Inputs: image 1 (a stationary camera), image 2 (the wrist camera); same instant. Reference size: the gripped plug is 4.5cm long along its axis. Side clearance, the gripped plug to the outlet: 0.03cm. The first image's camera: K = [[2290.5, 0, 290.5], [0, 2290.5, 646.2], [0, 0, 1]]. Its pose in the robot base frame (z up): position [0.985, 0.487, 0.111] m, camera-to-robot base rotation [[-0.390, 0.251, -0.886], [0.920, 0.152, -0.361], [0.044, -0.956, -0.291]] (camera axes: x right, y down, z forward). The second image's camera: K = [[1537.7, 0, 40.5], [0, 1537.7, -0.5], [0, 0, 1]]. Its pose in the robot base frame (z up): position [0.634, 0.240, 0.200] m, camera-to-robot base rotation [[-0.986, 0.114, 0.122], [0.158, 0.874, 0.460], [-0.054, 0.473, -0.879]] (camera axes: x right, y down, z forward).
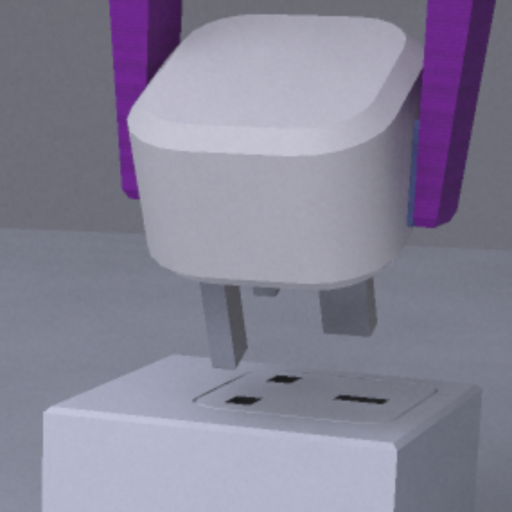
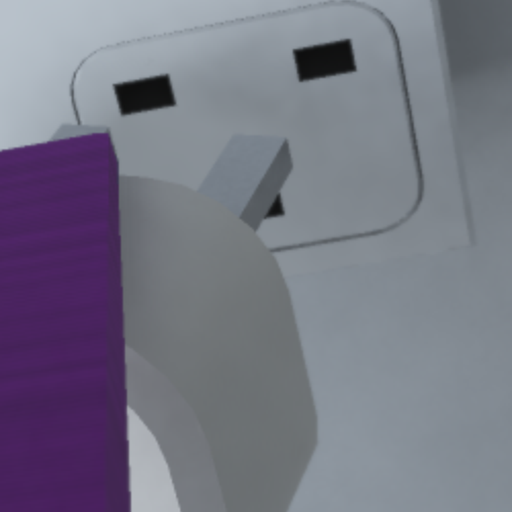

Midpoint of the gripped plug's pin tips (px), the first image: (306, 327)
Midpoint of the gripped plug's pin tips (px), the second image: (192, 209)
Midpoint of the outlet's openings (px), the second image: (248, 142)

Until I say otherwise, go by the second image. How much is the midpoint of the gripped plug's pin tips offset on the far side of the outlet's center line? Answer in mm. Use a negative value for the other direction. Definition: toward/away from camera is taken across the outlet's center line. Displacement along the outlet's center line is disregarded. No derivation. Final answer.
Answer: +1
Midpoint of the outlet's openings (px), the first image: (318, 395)
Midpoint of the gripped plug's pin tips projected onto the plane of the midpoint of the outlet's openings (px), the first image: (302, 402)
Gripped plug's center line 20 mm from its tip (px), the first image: (293, 218)

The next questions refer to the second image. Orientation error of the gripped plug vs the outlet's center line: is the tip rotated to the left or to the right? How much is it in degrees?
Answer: 24° right

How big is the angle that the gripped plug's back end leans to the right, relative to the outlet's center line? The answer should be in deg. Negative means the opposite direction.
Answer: -24

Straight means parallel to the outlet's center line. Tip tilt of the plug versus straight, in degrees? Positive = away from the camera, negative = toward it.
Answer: -2°
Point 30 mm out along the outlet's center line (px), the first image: (326, 213)
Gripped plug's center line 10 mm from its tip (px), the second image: (158, 262)
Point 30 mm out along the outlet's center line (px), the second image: (267, 298)
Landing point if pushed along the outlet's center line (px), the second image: (188, 150)

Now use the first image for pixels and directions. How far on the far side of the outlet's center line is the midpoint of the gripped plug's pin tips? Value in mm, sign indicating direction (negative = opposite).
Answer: -7

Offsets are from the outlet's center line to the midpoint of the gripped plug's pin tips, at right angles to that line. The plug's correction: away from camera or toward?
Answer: Away from the camera.

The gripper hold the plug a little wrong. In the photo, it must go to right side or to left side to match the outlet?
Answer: Right side

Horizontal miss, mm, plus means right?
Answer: -2 mm
